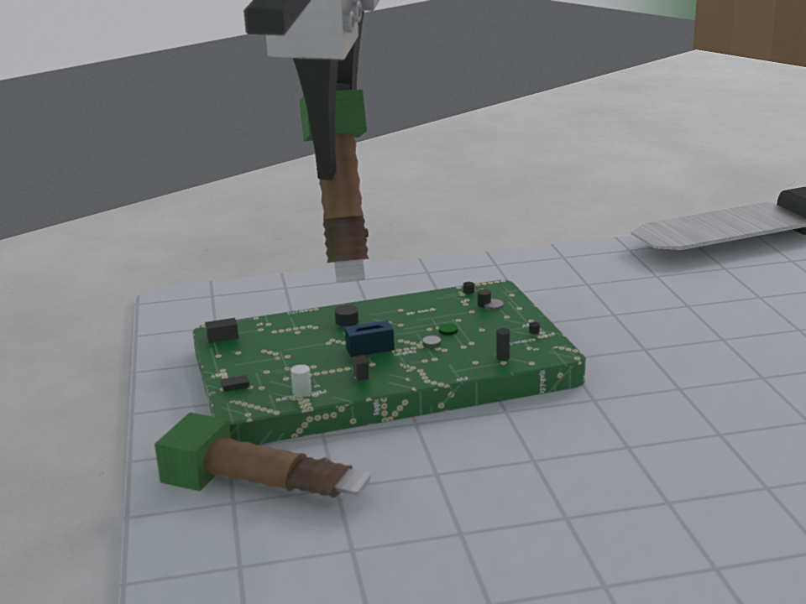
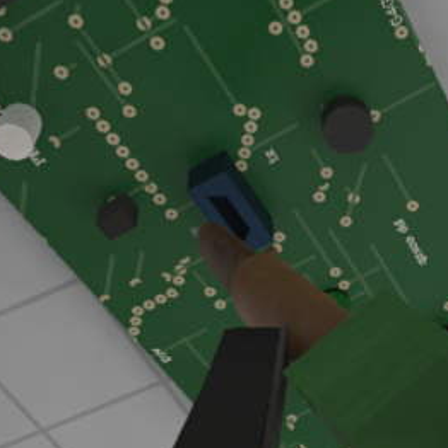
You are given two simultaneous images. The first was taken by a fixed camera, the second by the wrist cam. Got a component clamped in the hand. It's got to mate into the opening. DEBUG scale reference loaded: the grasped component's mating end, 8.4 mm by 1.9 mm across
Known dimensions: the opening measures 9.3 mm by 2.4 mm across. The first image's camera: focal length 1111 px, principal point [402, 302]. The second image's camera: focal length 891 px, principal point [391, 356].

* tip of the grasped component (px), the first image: [350, 281]
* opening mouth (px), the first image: [369, 328]
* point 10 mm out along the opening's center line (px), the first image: [367, 296]
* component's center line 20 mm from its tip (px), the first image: [342, 211]
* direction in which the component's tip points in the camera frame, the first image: [0.10, 0.99, 0.01]
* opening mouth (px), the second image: [231, 217]
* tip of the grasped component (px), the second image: [212, 246]
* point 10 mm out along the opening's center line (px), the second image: [231, 252]
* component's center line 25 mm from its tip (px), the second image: [296, 320]
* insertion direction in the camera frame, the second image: [-0.14, -0.61, 0.78]
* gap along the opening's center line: 15.4 mm
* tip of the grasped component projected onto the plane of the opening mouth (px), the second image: [214, 191]
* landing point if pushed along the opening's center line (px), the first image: [353, 330]
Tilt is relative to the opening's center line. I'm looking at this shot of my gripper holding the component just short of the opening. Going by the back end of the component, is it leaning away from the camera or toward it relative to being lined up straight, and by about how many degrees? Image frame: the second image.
Toward the camera, 12°
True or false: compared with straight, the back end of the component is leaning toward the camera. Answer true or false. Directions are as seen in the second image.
true
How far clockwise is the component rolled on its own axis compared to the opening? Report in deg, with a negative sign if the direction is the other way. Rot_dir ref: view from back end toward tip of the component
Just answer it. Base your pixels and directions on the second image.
1
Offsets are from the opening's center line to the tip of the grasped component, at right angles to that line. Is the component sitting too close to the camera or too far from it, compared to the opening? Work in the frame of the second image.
Too close
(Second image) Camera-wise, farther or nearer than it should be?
Nearer
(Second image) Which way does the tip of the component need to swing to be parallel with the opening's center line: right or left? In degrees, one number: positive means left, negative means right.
-22
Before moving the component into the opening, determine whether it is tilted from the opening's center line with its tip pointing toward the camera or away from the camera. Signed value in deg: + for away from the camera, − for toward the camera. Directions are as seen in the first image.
-24
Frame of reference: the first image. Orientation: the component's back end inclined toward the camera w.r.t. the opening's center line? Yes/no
no
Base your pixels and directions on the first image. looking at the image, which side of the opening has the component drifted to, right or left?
left
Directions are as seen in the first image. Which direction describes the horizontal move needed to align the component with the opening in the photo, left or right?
Right
